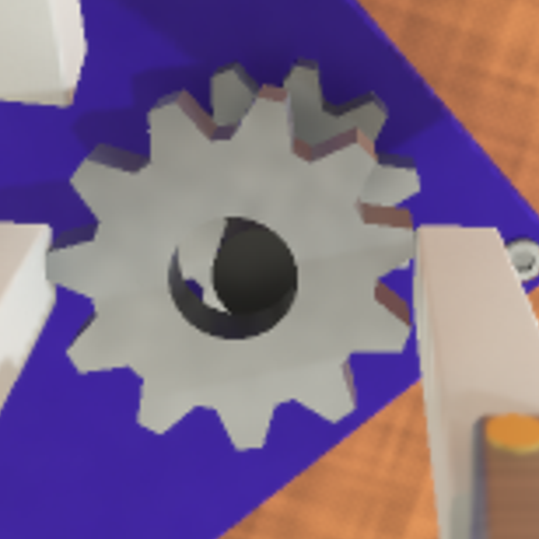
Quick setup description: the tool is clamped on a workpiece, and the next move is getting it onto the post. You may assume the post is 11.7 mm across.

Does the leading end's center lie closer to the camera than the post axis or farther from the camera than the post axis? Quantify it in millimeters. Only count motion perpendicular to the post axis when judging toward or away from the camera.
Closer, 1.9 mm

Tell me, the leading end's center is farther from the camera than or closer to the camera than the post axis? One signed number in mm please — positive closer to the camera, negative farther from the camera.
1.9
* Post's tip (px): (261, 276)
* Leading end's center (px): (239, 256)
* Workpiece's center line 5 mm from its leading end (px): (235, 270)
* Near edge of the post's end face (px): (272, 230)
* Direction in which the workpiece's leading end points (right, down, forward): [-0.04, -0.25, 0.97]
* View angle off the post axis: 19°
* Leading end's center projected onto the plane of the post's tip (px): (239, 255)
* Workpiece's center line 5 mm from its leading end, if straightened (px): (235, 270)
